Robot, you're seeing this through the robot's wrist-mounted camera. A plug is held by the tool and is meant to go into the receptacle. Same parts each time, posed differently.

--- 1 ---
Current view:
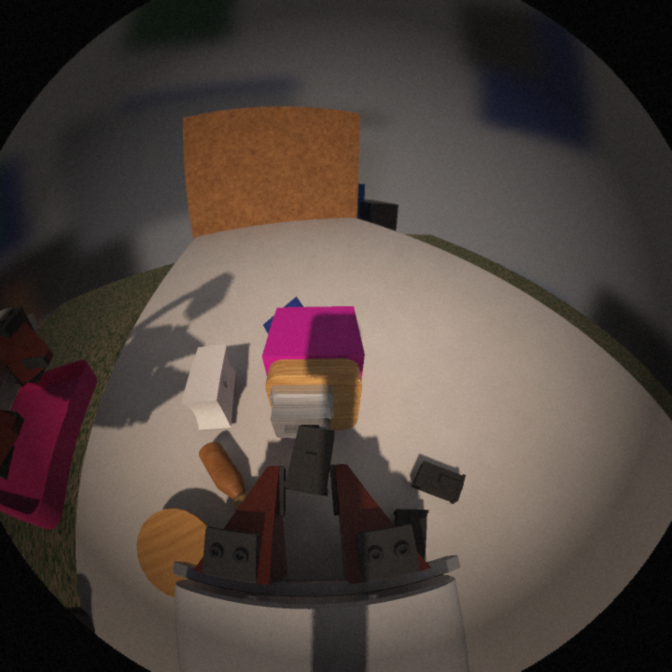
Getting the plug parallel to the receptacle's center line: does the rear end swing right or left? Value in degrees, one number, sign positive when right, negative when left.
9.3

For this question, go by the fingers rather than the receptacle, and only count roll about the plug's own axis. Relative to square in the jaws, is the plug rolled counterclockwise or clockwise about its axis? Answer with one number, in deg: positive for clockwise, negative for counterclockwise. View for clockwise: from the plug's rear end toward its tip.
-0.7

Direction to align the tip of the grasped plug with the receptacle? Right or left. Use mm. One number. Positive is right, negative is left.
-7

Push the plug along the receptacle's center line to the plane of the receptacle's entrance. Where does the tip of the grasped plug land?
[317, 427]

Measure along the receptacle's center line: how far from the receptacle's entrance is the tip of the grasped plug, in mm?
2 mm

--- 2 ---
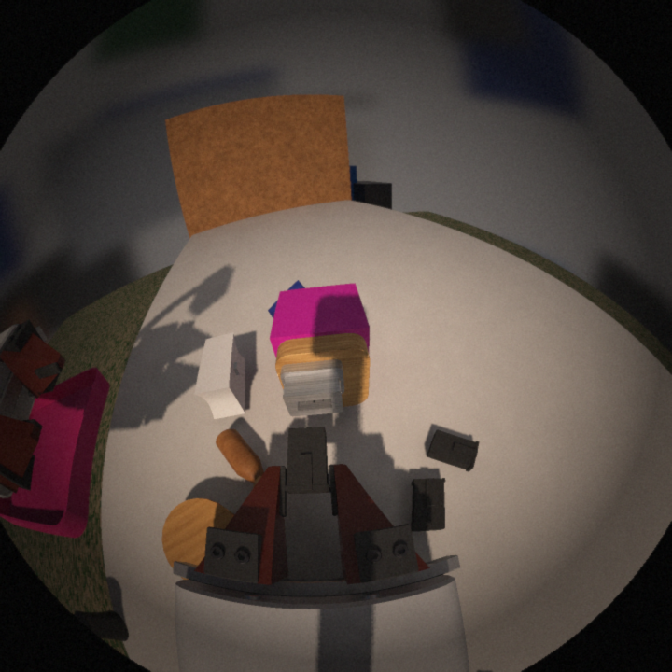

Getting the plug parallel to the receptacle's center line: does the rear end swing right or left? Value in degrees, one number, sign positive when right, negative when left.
0.9

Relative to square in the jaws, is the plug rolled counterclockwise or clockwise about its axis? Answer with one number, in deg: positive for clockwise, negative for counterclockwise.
-6.3

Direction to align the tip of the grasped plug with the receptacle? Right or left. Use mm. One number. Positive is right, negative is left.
3

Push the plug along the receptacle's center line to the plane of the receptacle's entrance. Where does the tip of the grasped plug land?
[307, 409]

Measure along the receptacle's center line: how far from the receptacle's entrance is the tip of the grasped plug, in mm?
11 mm

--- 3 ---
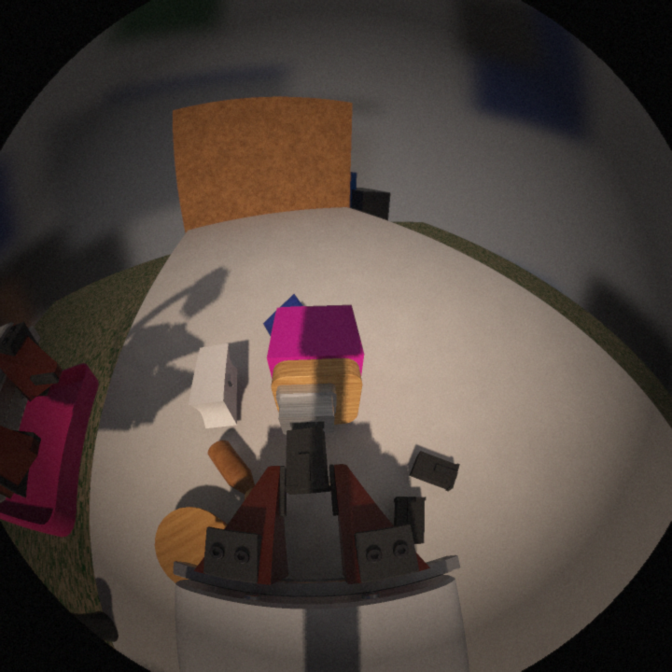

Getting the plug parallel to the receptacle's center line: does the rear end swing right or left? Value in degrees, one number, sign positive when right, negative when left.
-0.7

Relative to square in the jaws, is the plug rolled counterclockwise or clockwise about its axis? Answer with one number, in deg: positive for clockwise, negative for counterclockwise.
-11.8

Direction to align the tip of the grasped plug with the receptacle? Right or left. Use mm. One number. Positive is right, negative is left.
1

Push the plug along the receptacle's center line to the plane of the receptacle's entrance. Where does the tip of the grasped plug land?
[305, 418]

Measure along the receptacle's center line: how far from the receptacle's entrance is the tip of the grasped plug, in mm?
7 mm

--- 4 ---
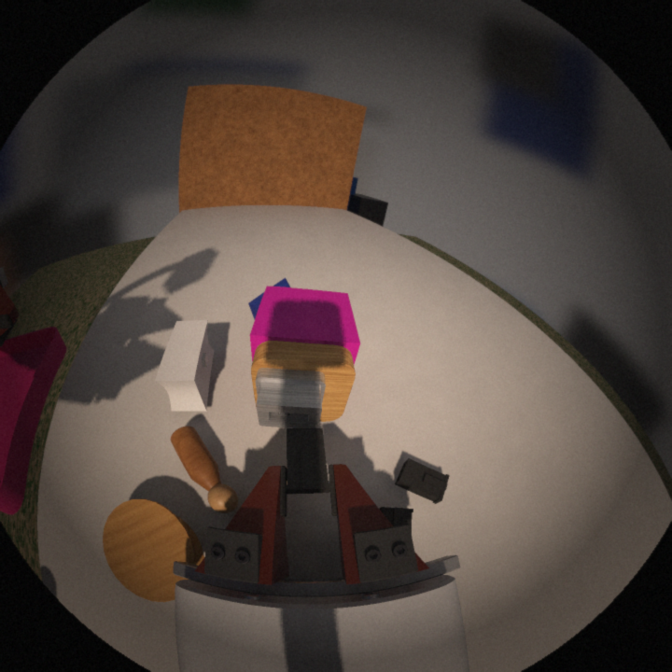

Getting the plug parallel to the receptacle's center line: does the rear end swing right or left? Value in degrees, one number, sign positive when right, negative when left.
-2.3

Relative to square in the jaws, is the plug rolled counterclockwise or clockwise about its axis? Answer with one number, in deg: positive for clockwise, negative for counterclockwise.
6.8

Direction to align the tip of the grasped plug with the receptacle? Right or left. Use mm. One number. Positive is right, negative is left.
-7

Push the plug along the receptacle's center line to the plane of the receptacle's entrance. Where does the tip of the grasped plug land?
[304, 430]

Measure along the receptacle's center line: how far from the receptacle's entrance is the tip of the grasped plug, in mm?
1 mm
